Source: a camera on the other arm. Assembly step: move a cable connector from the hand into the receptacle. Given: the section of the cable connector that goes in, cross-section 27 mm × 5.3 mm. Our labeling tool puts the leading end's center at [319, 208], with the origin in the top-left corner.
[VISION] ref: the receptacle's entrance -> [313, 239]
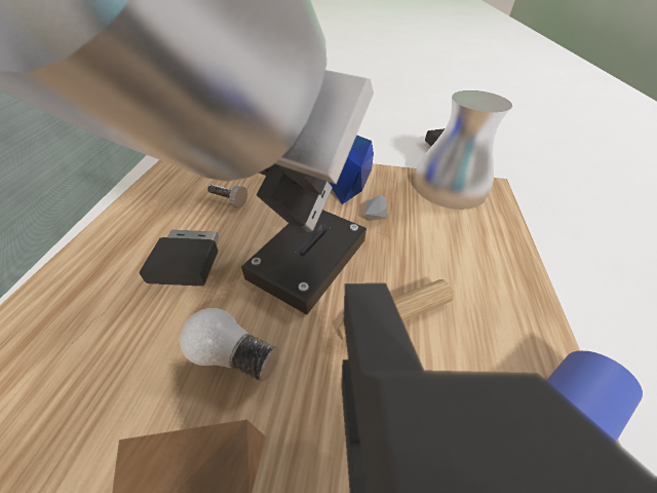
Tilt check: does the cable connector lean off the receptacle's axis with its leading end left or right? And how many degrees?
31° right
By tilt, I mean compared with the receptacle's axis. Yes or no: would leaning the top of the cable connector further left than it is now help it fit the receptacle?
no
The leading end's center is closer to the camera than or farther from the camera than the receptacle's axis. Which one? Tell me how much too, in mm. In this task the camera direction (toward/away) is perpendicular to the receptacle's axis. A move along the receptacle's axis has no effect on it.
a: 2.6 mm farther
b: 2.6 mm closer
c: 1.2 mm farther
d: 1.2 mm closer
a
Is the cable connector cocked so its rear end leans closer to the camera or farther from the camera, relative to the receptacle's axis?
Closer
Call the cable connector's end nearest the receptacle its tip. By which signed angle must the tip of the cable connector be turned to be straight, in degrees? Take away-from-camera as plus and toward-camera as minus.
-12°
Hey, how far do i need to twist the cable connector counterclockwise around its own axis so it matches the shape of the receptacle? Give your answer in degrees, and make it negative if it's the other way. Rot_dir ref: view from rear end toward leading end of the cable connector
-3
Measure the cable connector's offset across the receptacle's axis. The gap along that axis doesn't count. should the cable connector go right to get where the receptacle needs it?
no
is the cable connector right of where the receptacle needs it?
yes
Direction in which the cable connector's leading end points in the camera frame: [0.49, 0.45, 0.75]
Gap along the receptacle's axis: 19.1 mm
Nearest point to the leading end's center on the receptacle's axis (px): [312, 211]
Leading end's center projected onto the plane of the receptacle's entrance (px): [318, 235]
